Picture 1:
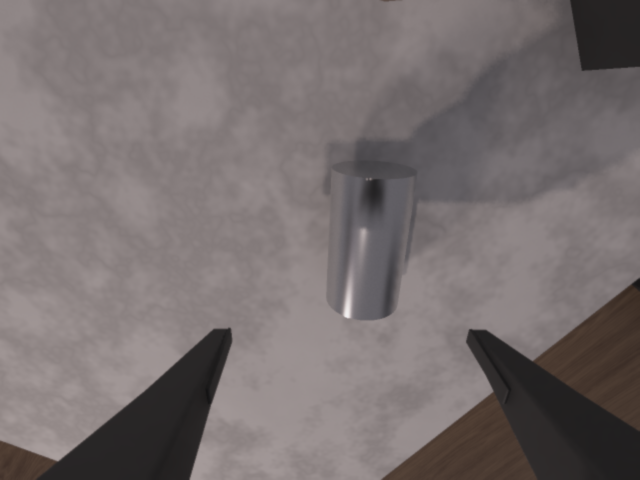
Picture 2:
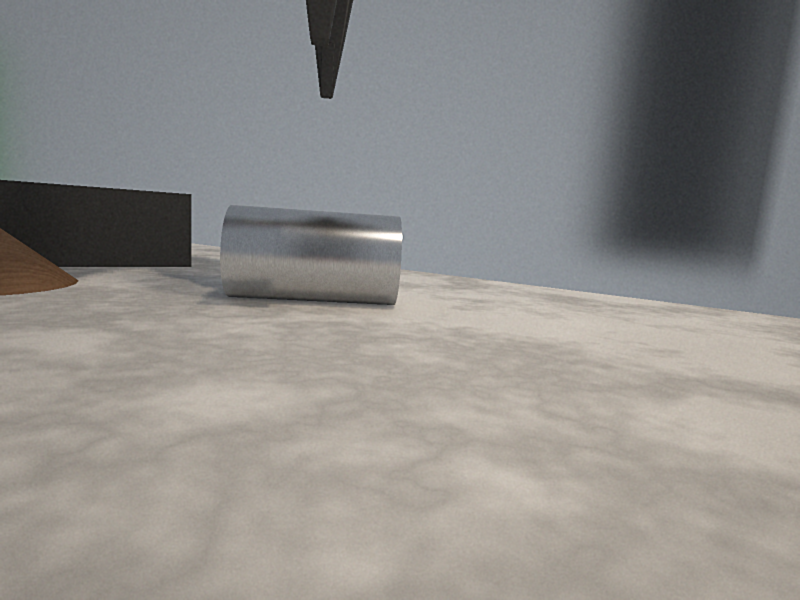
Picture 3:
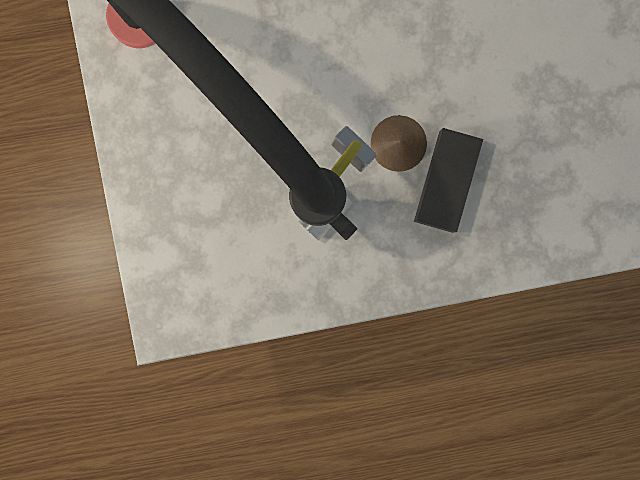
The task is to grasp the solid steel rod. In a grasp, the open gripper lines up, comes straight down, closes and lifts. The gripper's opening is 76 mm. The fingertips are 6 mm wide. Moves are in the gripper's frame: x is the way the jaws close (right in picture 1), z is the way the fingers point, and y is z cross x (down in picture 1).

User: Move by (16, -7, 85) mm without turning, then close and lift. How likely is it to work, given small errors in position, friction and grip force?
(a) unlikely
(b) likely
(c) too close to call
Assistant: b

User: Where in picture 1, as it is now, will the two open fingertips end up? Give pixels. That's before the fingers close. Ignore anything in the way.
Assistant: (296, 219) and (434, 220)

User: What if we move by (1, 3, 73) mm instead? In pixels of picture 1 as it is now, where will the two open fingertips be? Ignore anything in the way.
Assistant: (265, 246) and (410, 247)

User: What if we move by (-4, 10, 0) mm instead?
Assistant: (222, 357) and (449, 358)
